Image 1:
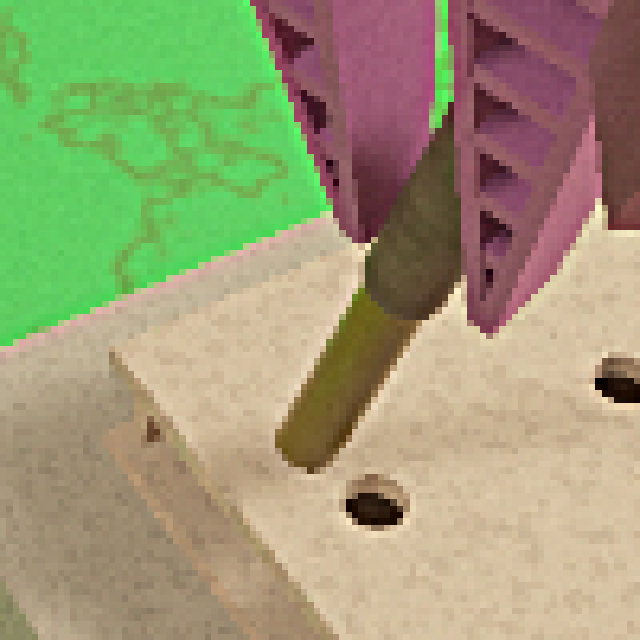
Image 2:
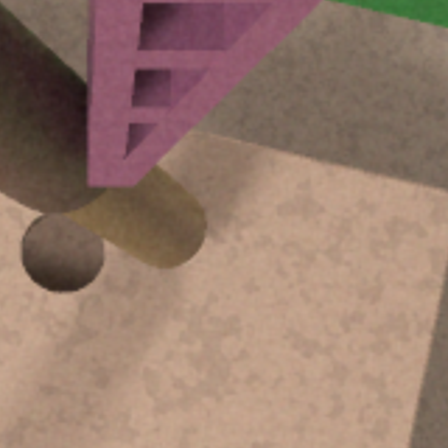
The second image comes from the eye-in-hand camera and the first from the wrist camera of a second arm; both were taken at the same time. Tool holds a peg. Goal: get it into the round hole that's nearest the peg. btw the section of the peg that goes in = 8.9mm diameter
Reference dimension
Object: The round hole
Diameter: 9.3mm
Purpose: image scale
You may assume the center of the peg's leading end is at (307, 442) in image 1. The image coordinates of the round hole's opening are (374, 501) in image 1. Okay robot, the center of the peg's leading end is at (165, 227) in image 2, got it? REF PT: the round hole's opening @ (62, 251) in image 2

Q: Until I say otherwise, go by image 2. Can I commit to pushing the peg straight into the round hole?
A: Not yet. Tilt the peg's rear end 16° right, pivoting on its tip. Shift the peg 10.9 mm left and 2.0 mm down in the image. Then slide it straight in.
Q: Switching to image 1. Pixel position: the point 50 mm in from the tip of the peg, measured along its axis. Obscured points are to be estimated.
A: (427, 243)
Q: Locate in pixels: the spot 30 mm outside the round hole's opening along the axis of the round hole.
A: (402, 350)
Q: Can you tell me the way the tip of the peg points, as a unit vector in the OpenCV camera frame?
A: [-0.18, 0.50, 0.85]
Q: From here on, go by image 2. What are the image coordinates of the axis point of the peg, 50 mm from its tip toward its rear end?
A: (29, 126)
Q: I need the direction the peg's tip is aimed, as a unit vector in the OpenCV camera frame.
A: [0.27, 0.14, 0.95]
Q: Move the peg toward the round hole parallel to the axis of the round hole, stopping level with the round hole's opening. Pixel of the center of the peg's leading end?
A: (163, 233)
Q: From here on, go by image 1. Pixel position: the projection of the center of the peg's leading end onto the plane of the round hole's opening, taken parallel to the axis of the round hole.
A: (304, 463)
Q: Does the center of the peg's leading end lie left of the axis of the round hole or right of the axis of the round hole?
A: Left
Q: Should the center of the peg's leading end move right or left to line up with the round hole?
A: Right
